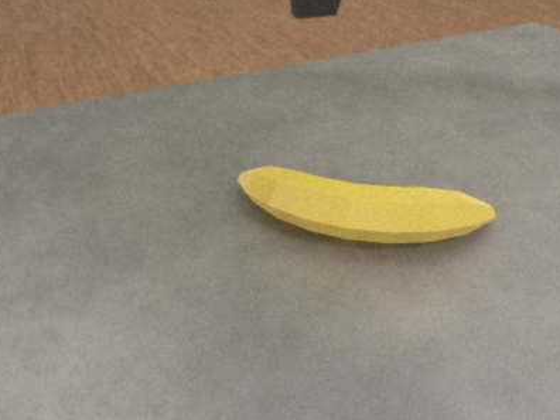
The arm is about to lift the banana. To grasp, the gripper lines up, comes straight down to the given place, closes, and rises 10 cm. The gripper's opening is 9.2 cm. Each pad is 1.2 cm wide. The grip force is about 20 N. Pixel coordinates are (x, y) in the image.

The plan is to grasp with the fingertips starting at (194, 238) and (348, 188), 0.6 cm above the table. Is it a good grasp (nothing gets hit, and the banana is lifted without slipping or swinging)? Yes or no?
Yes
